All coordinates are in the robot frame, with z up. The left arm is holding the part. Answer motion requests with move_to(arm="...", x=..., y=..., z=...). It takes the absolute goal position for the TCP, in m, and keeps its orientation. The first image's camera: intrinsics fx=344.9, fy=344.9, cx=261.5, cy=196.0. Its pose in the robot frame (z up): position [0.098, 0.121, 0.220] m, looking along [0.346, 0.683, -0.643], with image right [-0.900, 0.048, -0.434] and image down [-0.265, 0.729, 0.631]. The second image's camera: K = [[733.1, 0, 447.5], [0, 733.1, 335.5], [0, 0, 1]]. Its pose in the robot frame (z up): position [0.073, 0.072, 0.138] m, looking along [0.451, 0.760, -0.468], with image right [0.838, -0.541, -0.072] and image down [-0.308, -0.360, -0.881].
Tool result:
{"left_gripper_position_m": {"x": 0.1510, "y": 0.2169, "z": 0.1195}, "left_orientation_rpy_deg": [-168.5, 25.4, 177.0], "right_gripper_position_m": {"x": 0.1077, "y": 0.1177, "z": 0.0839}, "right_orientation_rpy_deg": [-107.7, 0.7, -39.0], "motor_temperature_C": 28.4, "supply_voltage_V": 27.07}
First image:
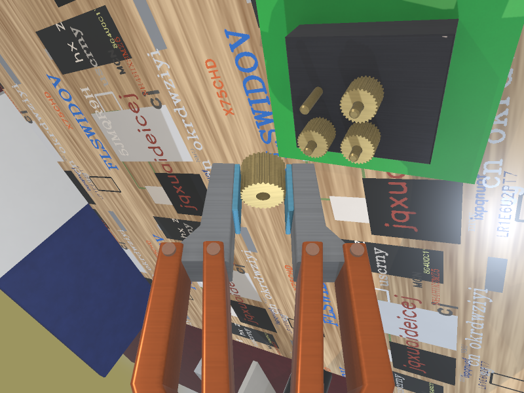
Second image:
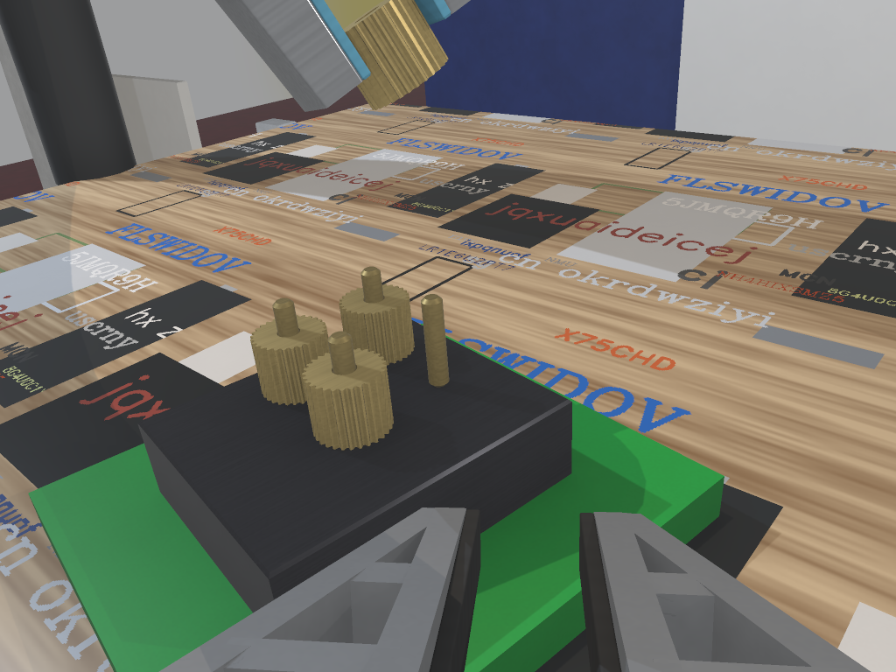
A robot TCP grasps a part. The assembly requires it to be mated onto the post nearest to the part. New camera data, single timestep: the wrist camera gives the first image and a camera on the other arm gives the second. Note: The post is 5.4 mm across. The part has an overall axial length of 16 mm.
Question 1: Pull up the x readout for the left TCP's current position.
0.1510 m
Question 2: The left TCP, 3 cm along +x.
move_to(arm="left", x=0.1810, y=0.2169, z=0.1195)
